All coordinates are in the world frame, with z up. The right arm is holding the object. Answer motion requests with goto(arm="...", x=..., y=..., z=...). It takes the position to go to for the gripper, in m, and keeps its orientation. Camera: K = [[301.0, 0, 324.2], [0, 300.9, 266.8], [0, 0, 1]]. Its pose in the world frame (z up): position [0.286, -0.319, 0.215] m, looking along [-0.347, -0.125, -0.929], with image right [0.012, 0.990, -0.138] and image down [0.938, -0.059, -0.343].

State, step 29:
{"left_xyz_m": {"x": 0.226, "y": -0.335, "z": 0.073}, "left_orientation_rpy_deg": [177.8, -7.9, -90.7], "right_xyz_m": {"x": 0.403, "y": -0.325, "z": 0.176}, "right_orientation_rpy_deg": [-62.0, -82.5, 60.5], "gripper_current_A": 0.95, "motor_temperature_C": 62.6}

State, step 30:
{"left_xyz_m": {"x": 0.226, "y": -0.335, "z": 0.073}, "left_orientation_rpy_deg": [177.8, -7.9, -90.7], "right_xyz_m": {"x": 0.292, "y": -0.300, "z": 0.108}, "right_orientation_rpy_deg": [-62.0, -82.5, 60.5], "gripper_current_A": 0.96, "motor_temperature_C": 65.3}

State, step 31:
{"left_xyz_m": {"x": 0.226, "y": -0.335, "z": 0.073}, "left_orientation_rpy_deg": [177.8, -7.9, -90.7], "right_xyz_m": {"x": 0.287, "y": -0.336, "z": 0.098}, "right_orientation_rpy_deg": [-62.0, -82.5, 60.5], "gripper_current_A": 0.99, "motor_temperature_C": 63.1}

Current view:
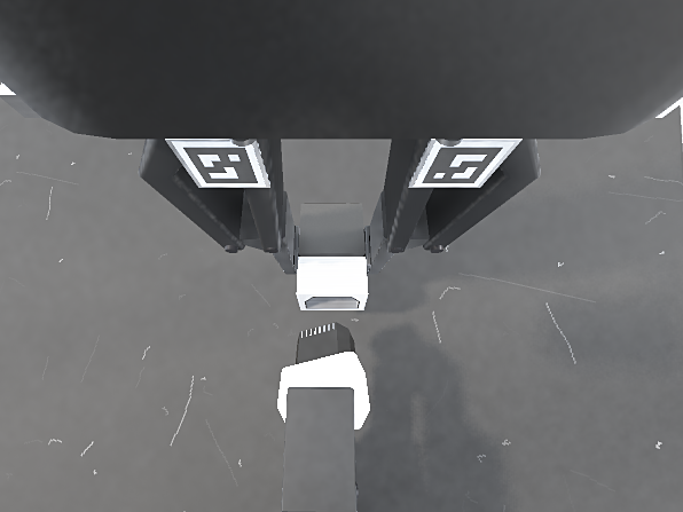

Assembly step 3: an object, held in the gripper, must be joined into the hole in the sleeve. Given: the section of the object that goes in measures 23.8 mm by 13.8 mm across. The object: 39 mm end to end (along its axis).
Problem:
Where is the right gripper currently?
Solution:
{"x": 0.287, "y": -0.336, "z": 0.098}
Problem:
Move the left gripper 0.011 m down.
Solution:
goto(arm="left", x=0.226, y=-0.335, z=0.062)
